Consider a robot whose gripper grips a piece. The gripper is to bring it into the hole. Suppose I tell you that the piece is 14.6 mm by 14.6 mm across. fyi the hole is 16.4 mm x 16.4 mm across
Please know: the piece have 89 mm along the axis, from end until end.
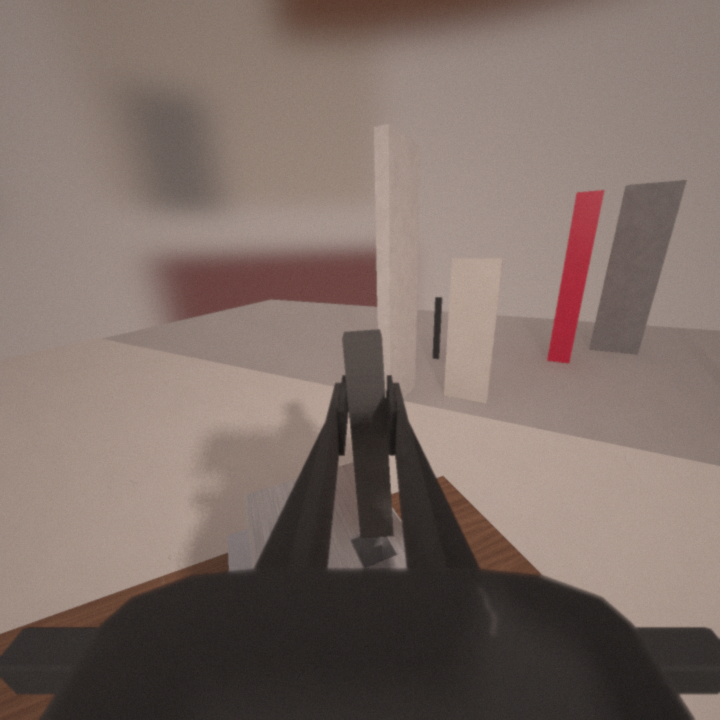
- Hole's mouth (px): (373, 545)
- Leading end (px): (376, 524)
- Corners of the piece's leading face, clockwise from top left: (360, 514), (390, 512), (393, 536), (360, 538)
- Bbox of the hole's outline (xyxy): [350, 526, 397, 567]
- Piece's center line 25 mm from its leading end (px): (372, 477)
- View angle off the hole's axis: 40°
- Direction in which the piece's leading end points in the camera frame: [0.07, 0.96, 0.27]
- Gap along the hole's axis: 12 mm
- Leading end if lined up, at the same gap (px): (372, 526)
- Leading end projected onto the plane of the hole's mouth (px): (376, 544)
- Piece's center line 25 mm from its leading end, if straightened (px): (375, 481)
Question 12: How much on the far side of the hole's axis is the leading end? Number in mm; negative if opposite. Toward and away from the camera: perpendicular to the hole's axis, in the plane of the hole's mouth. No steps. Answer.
1
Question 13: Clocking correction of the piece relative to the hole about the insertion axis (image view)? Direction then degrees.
CCW 22 deg
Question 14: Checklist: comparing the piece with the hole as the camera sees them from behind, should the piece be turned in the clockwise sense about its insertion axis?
No
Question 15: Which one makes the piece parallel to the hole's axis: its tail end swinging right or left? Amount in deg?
2° right
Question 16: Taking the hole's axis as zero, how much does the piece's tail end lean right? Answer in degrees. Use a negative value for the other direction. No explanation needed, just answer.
-2
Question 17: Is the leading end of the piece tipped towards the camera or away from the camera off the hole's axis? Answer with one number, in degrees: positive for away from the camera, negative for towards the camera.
-5
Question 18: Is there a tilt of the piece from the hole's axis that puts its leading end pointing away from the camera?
No
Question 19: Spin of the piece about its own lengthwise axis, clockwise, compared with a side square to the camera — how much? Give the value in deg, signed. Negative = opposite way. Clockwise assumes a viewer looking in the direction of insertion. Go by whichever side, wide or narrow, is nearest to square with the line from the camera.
1
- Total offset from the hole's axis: 2 mm
